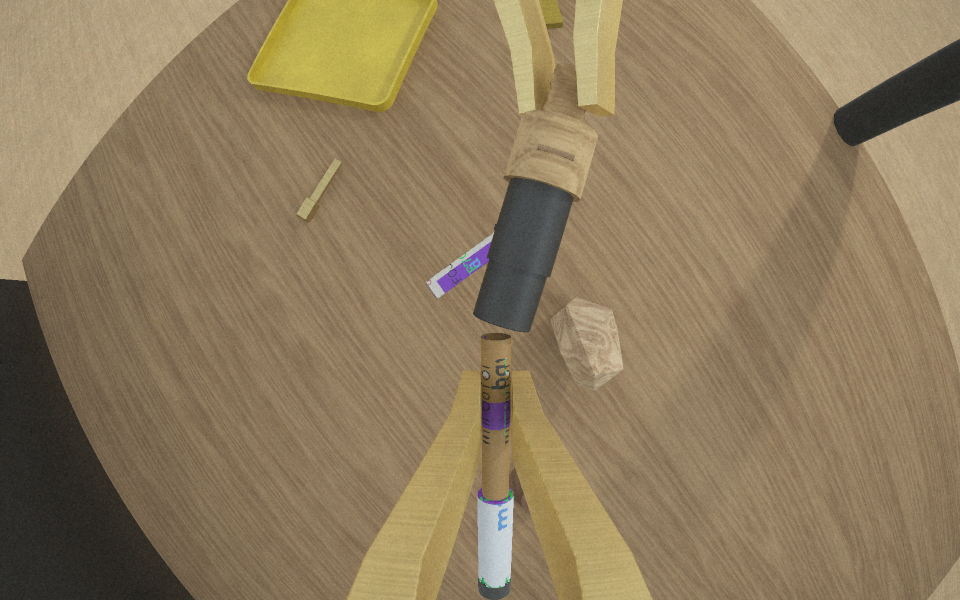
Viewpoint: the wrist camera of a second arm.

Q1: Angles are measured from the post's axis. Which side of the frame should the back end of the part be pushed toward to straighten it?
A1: Left

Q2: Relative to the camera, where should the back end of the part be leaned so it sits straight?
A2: Toward the camera

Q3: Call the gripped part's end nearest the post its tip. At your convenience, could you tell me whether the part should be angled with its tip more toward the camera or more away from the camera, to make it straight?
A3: Away

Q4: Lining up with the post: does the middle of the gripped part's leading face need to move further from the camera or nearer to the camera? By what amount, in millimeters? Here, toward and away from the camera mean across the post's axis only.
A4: nearer, 1.2 mm
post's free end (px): (495, 336)
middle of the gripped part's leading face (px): (501, 322)
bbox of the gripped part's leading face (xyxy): [472, 313, 529, 332]
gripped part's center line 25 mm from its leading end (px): (525, 245)
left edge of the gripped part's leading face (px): (472, 313)
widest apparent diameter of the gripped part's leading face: 60 px
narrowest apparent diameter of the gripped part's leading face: 9 px
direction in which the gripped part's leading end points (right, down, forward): [-0.29, 0.95, 0.11]
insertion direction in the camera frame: [0.01, 0.99, 0.17]
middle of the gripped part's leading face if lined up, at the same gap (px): (495, 323)
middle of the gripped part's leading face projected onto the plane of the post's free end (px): (501, 335)
